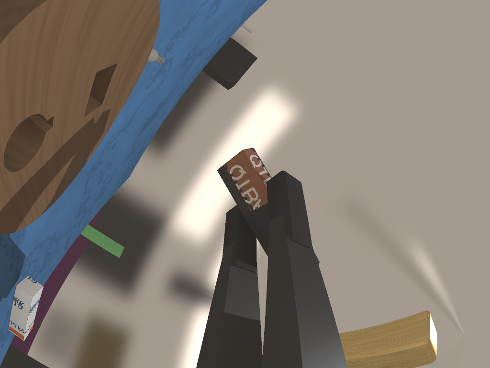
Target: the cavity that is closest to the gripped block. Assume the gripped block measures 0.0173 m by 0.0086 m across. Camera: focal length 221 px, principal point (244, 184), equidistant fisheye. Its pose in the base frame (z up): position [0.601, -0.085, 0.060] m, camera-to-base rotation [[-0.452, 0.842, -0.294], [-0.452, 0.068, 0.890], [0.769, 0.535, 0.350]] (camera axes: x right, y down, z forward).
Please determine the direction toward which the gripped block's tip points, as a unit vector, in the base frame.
[-0.51, 0.22, -0.83]

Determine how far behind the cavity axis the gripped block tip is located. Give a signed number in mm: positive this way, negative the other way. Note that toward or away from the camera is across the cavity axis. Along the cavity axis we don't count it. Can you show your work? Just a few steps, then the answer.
Tip at (234, 158), cavity at (99, 90)
Gap along the axis ≈ 63.4 mm
Pushed straight in, it lands at (118, 77)
Its miss has a component of 8.3 px away from the viewer
Scale that way ≈ 0.89 px/mm
Offset = 8.3 / 0.89 = 9.3 mm
So: +9.3

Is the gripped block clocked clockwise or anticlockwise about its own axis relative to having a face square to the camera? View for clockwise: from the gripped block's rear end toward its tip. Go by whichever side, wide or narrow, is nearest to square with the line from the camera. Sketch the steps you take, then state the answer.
Across its tip, its midline runs from (222, 167) to (247, 148)
Square to the camera, that would run from (218, 167) to (250, 149)
So it's rolled about 34° anticlockwise
So: anticlockwise

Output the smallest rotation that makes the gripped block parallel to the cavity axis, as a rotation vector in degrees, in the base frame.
[-14, -31, 0]

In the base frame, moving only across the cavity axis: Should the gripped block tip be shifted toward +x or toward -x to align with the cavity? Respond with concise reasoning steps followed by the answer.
Move toward the bottom of the picture ≈ 8.8 mm, along [0.94, 0.34, 0.00]
Move away from the viewer ≈ -9.4 mm, along [-0.34, 0.94, 0.00]
x: 8.8 × 0.94 + -9.4 × -0.34 = 11.5 mm
So: +x

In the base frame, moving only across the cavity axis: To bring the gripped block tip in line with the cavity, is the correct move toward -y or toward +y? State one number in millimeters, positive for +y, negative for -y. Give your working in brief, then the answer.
Move toward the bottom of the picture ≈ 8.8 mm, along [0.94, 0.34, 0.00]
Move away from the viewer ≈ -9.4 mm, along [-0.34, 0.94, 0.00]
y: 8.8 × 0.34 + -9.4 × 0.94 = -5.8 mm
So: -5.8

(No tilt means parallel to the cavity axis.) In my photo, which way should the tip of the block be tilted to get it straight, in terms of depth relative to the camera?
Toward the camera

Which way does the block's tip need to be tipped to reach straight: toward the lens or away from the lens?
Toward the lens, by 25°.
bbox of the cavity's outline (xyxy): [84, 62, 117, 117]
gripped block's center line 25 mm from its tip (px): (263, 207)
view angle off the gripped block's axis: 80 deg
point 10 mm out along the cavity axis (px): (117, 103)
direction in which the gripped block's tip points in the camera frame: [-0.51, -0.86, 0.06]
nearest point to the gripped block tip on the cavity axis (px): (227, 178)
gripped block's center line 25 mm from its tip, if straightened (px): (275, 188)
